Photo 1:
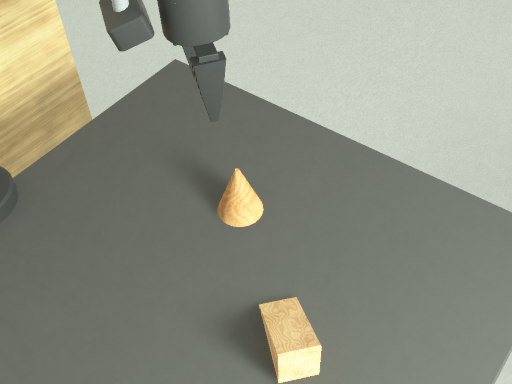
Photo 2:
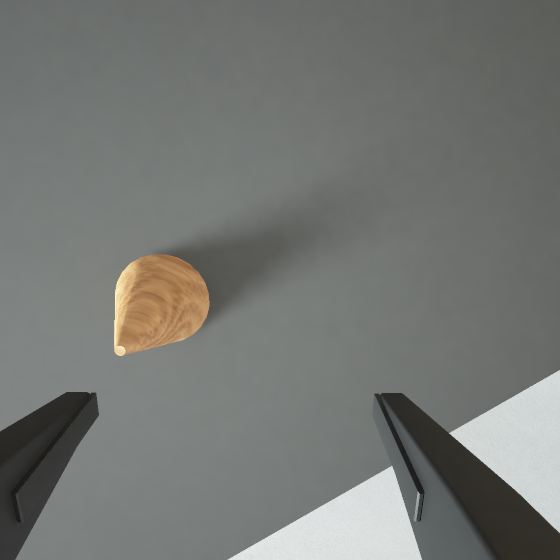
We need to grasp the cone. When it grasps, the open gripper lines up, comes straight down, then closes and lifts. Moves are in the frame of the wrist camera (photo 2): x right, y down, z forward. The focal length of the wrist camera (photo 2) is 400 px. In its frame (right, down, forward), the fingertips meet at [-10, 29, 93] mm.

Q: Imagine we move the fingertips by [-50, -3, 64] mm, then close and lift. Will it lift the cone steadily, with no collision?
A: Yes

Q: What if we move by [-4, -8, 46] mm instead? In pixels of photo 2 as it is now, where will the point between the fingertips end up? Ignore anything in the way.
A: [239, 340]

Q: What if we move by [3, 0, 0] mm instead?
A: [250, 403]

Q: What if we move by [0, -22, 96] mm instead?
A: [258, 295]

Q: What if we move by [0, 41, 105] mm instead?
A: [259, 421]

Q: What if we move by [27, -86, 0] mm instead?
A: [351, 34]

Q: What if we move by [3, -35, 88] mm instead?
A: [264, 267]
